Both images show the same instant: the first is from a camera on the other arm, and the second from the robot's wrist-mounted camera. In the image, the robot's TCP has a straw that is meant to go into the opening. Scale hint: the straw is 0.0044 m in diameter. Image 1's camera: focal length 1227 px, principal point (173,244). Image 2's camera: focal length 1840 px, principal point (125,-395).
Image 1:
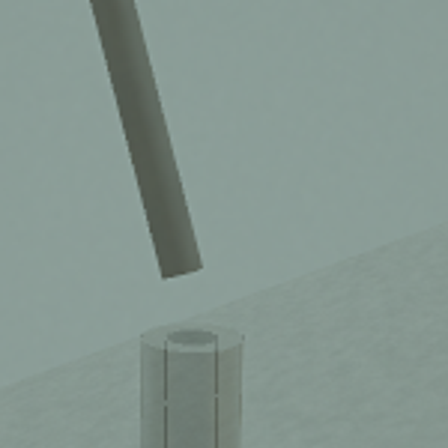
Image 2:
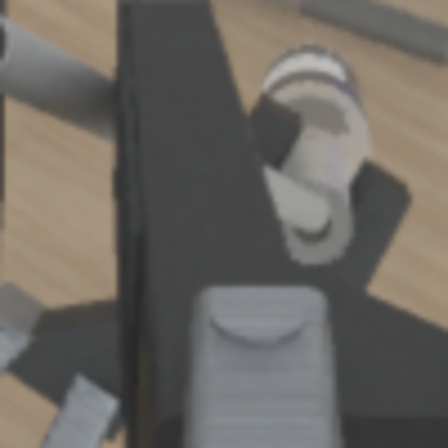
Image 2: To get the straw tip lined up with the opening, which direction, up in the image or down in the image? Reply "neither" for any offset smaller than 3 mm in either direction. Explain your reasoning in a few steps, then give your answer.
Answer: Tip at (311,213), opening at (310,222)
Gap along the axis ≈ 6.2 mm
Pushed straight in, it lands at (311,204)
Its miss has a component of 18.5 px up in the image
Scale that way ≈ 8.21 px/mm
Offset = 18.5 / 8.21 = 2.3 mm
Answer: neither
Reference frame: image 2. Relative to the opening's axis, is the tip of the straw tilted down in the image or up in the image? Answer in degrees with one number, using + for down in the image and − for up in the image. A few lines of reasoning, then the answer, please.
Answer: Tip at (311,213)
50 mm back along its center line: (229,171)
If it were straight, that would be at (312,308)
The difference has a component of 131.1 px up in the image
At about 10.64 px/mm, that's 131.1 / 10.64 = 12.3 mm
Its tail end leans asin(12.3 / 50) = 14° that way, so its tip points down in the image
Answer: +14
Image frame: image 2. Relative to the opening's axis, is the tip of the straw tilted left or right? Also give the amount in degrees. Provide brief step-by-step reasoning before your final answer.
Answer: Tip at (311,213)
50 mm back along its center line: (229,171)
If it were straight, that would be at (312,308)
The difference has a component of 82.3 px left
At about 10.28 px/mm, that's 82.3 / 10.28 = 8.0 mm
Its tail end leans asin(8.0 / 50) = 9° that way, so its tip points right
Answer: right, 9°
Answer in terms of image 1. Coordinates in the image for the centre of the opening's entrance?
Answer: (192,337)
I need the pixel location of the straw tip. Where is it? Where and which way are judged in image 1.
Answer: (182,272)
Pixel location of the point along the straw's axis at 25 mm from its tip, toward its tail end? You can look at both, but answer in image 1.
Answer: (120,32)
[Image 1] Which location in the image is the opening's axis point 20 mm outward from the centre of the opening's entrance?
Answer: (195,140)
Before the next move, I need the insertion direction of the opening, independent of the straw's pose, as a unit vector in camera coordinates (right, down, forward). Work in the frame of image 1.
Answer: [-0.01, 0.98, 0.21]
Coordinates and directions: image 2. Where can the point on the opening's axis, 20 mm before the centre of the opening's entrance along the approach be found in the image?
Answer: (311,255)
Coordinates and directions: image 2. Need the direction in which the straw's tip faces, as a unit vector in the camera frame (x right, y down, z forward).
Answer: [0.25, 0.38, 0.89]
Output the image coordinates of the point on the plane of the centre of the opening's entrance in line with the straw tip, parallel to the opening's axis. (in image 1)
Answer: (181,331)
